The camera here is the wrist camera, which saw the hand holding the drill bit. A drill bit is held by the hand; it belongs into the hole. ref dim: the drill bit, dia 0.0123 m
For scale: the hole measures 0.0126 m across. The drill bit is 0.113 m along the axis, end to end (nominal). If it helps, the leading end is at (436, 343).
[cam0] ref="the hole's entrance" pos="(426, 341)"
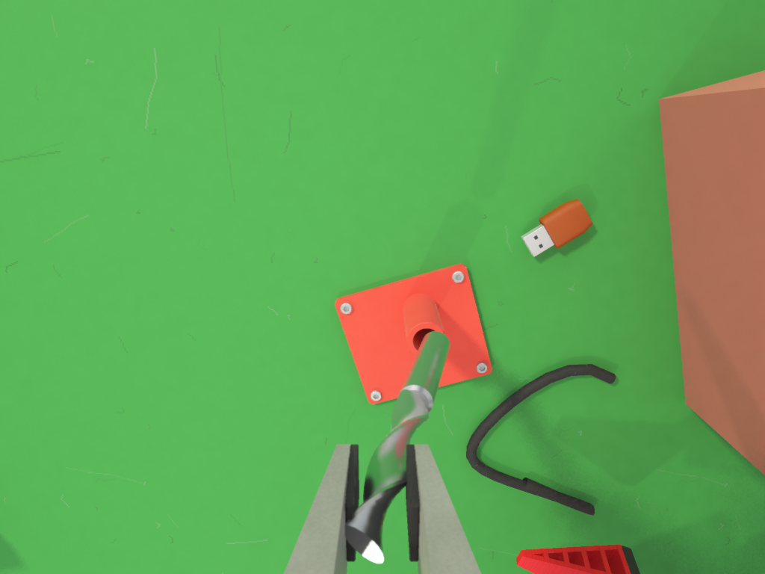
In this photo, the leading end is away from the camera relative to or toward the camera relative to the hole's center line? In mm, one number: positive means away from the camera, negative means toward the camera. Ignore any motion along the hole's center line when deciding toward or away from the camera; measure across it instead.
-3
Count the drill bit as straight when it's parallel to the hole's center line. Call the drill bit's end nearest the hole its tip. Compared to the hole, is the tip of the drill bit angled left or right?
Right.
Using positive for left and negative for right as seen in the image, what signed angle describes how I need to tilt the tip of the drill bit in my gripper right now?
14.0°
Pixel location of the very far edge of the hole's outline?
(429, 353)
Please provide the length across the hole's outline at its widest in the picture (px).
28 px
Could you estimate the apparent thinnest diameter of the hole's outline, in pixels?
25 px
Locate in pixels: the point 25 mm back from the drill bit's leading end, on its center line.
(427, 368)
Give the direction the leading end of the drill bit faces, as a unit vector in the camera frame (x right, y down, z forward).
[0.25, -0.30, 0.92]
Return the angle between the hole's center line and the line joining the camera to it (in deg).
24.7°
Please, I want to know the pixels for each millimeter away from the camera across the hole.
2.0
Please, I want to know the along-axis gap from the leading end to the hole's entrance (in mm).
10 mm
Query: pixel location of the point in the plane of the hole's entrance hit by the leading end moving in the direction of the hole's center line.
(434, 334)
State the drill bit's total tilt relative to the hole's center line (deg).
14.4°
